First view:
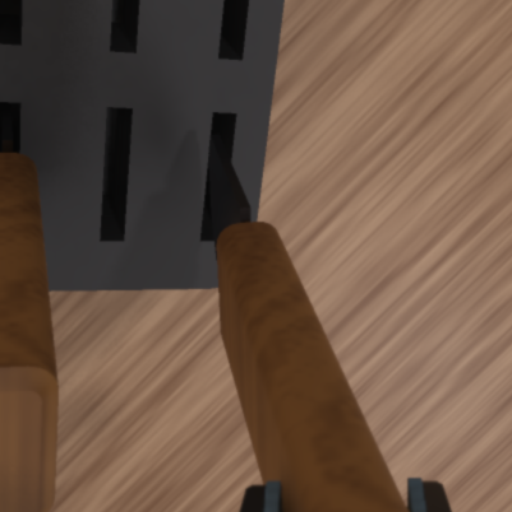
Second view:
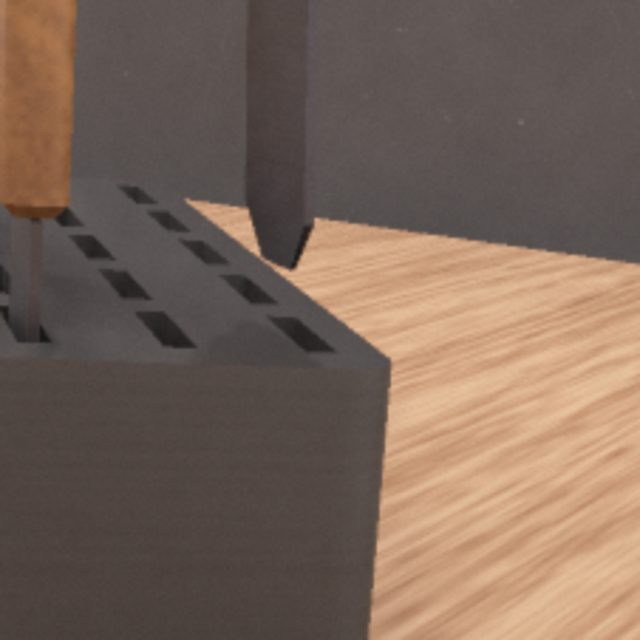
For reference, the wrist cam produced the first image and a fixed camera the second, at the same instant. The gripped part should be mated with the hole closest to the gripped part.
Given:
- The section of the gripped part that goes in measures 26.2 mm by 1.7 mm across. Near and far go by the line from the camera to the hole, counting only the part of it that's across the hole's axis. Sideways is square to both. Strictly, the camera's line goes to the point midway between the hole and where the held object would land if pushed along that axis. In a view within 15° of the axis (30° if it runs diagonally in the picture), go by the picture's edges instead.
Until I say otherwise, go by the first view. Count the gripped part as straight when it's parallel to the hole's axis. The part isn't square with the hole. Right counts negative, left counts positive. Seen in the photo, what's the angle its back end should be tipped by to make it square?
-3°
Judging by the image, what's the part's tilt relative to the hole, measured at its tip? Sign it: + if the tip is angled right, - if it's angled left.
3°
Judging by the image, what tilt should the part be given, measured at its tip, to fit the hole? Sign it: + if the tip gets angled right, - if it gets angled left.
-3°
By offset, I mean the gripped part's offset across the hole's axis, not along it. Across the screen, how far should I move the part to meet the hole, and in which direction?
1.5 mm to the right
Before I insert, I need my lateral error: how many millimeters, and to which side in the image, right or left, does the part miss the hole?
1.5 mm, left
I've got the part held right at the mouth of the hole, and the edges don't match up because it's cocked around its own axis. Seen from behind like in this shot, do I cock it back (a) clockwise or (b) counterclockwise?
a
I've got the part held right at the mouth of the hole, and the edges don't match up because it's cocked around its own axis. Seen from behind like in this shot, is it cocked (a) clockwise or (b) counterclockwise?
b
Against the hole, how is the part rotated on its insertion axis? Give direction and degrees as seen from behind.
Anticlockwise 8°
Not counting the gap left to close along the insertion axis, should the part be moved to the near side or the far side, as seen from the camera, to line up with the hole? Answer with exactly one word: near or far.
far
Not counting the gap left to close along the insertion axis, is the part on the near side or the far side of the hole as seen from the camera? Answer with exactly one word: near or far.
near
